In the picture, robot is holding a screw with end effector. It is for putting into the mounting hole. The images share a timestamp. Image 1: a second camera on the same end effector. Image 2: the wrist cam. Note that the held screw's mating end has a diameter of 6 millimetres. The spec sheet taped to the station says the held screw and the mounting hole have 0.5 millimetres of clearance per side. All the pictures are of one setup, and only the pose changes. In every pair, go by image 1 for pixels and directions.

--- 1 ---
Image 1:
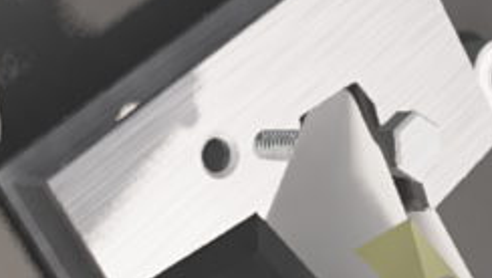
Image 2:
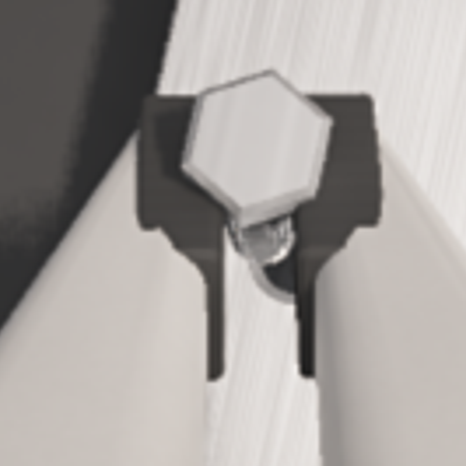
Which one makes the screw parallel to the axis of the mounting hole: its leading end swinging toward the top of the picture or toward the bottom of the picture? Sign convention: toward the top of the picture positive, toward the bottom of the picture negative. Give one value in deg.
+1

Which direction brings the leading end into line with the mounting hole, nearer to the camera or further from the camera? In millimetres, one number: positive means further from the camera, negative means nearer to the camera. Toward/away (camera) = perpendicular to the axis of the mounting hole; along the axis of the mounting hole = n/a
+2.6

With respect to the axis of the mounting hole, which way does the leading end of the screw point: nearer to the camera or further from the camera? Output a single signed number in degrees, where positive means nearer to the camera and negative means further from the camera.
0
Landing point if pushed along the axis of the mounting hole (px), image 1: (209, 143)

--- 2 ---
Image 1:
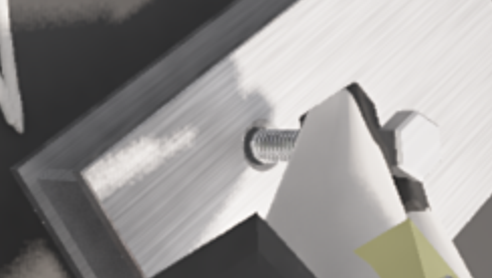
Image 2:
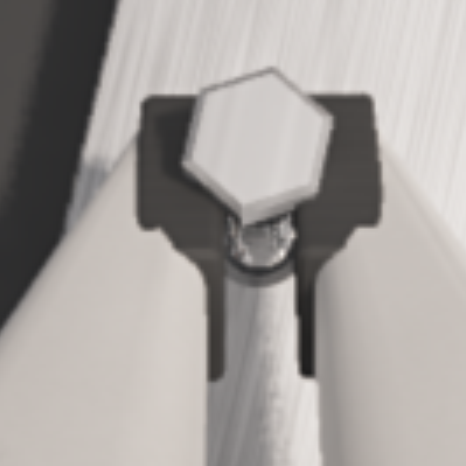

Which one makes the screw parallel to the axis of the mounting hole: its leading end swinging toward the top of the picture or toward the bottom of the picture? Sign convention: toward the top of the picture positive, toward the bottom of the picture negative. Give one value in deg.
0

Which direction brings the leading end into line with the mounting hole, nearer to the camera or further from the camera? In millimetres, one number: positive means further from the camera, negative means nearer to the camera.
0.0

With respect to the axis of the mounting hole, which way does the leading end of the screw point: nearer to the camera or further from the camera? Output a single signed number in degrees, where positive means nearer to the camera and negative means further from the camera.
0
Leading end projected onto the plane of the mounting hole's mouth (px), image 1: (262, 145)

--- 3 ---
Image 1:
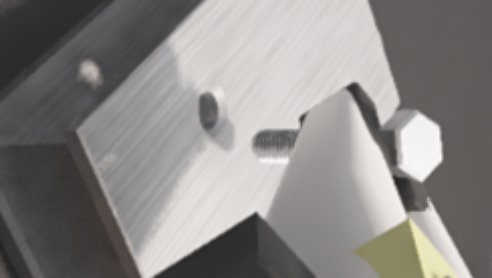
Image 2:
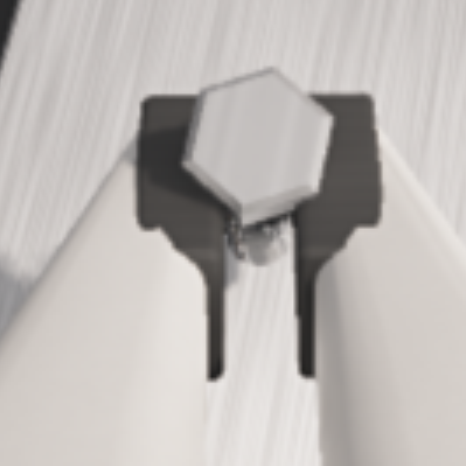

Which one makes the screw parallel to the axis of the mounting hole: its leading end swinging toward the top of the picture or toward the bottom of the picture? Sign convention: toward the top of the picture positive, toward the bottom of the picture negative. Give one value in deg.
-1

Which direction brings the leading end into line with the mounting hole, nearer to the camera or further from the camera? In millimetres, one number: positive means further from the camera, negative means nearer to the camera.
-6.2

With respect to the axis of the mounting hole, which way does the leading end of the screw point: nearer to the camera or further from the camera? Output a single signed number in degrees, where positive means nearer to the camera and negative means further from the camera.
-22
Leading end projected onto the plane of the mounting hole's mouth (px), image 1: (233, 146)

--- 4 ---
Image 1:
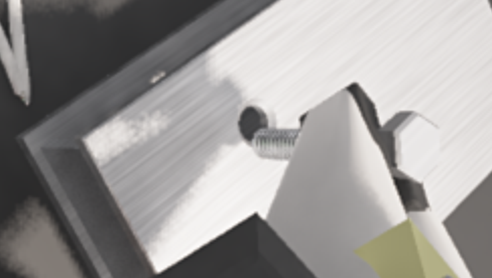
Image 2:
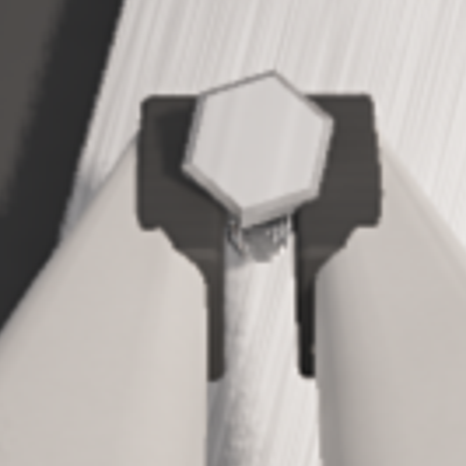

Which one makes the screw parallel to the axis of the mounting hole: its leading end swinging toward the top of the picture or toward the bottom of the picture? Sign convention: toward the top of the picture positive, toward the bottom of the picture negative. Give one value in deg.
0

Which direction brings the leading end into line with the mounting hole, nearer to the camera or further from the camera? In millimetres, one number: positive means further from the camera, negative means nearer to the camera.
+3.8

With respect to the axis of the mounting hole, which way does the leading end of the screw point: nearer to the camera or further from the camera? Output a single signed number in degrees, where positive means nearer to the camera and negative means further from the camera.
0
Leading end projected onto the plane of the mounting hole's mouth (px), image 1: (240, 143)
